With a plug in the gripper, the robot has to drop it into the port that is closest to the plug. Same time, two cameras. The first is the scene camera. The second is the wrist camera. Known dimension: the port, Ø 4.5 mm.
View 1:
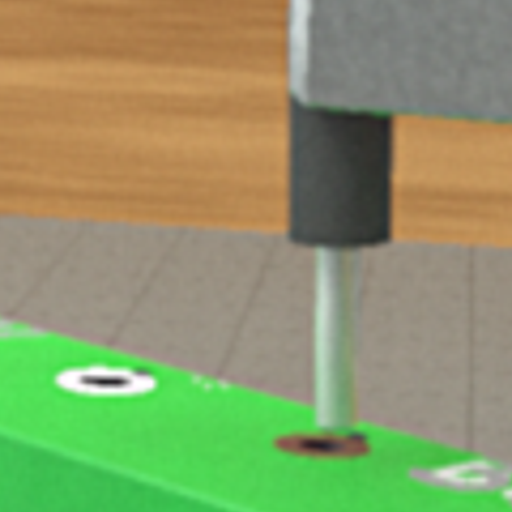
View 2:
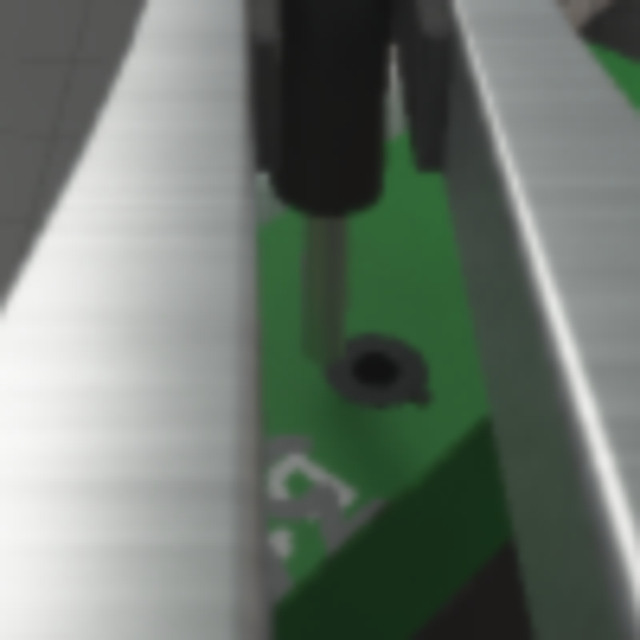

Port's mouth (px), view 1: [322, 445]
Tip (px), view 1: [336, 429]
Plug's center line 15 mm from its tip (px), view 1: [338, 271]
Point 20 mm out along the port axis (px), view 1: [334, 239]
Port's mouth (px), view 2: [375, 370]
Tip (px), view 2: [323, 354]
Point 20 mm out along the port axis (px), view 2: [384, 191]
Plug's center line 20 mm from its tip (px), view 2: [327, 164]
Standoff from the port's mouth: 2.9 mm
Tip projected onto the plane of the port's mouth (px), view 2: [322, 379]
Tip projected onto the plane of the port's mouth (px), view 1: [334, 459]
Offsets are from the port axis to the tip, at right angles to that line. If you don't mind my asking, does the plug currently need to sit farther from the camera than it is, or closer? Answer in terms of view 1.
farther
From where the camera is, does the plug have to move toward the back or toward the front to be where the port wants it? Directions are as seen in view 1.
back
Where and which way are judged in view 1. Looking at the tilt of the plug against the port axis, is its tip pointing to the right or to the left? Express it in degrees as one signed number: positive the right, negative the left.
2.7
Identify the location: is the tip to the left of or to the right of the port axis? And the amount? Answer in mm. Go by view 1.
1.3 mm right
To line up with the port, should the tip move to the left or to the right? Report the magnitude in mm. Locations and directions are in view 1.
1.3 mm left
